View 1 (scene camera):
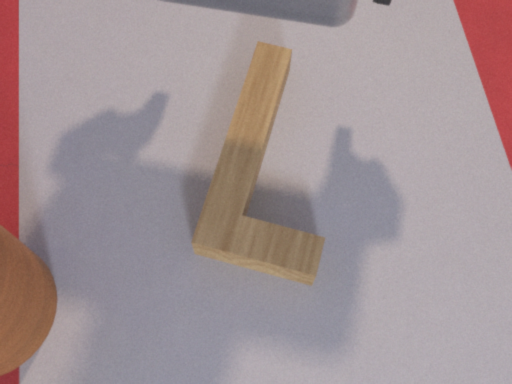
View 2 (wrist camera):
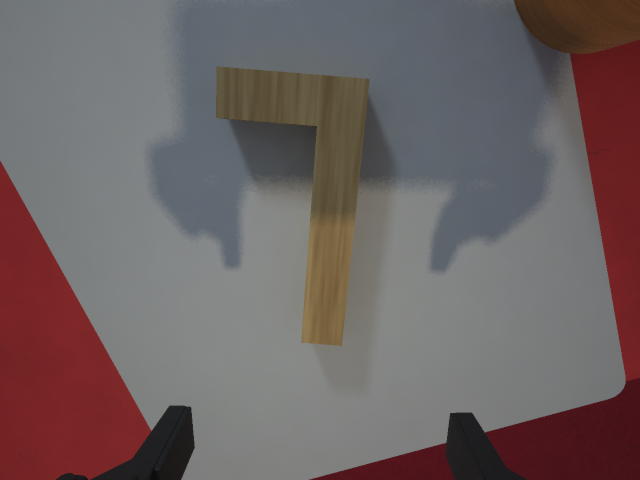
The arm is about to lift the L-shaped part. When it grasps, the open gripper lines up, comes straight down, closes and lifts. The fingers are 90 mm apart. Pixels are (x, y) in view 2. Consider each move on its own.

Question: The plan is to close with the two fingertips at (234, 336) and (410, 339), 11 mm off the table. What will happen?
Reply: It's held firmly, and lifts cleanly.

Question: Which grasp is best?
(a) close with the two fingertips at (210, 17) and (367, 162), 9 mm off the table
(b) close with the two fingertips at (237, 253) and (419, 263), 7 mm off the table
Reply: (b)

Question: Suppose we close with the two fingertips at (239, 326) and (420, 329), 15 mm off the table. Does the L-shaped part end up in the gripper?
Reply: Yes.

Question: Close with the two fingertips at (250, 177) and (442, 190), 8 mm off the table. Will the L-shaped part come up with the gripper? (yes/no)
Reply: yes

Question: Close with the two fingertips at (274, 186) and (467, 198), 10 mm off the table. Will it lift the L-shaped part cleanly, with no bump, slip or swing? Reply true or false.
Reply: true
